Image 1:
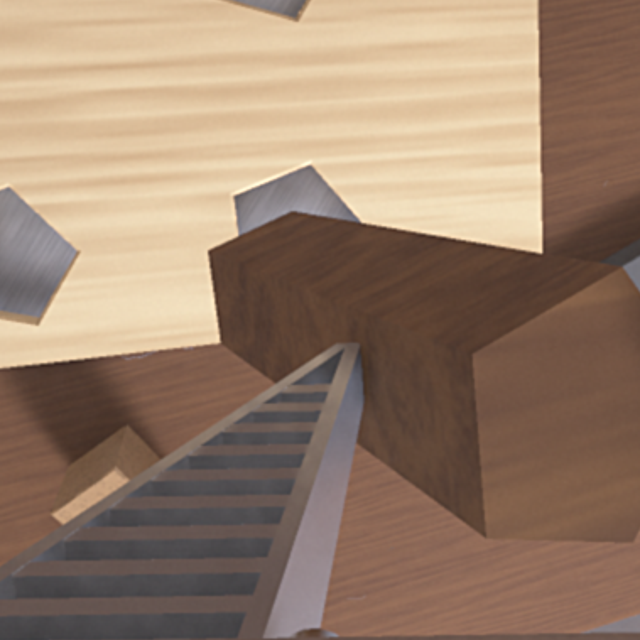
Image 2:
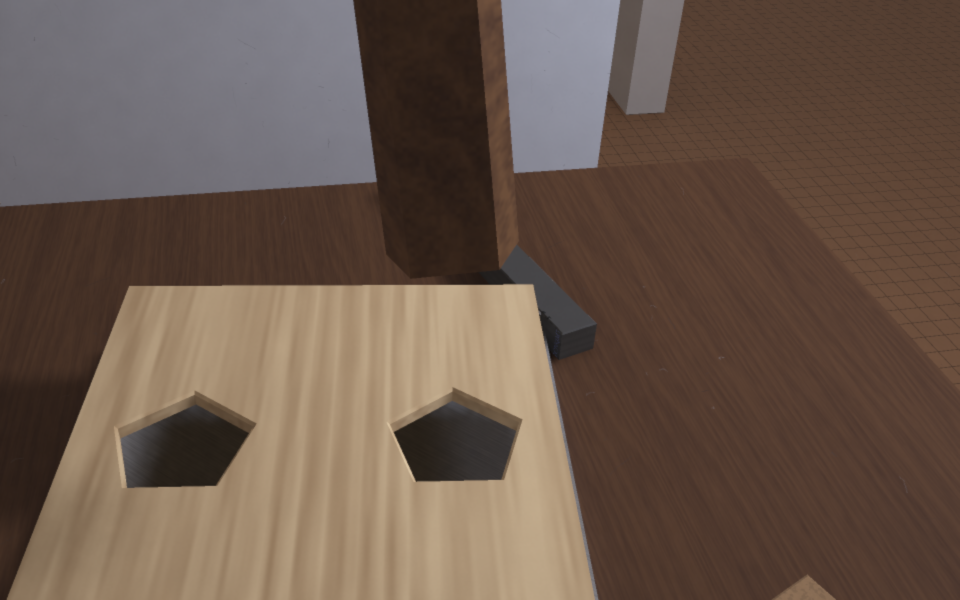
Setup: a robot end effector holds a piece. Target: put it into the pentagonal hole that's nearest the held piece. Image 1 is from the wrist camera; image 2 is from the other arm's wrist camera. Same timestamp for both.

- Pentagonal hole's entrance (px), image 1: x=295, y=231
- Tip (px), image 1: x=277, y=287
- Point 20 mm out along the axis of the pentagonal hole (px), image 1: x=299, y=245
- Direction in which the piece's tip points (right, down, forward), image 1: [-0.49, -0.16, 0.86]
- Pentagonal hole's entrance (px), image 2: x=455, y=436
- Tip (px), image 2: x=453, y=254
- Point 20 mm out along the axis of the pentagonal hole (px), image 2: x=457, y=391
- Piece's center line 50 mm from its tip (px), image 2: x=434, y=67
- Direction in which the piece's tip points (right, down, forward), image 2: [0.09, 0.92, 0.37]
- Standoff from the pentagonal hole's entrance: 77.9 mm
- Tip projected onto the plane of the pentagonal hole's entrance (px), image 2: x=446, y=454
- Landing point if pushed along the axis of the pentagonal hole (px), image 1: x=269, y=223
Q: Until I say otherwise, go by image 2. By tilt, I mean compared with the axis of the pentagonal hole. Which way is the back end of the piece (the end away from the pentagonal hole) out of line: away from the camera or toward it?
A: Away from the camera
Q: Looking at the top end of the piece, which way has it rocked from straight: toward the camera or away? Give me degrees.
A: Away from the camera, 15°
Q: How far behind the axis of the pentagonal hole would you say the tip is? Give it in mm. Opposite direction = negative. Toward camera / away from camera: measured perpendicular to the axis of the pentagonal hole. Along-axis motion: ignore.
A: -8.4
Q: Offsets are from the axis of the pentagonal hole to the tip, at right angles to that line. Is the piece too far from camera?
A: No
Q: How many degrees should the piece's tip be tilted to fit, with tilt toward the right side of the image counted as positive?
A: -8°
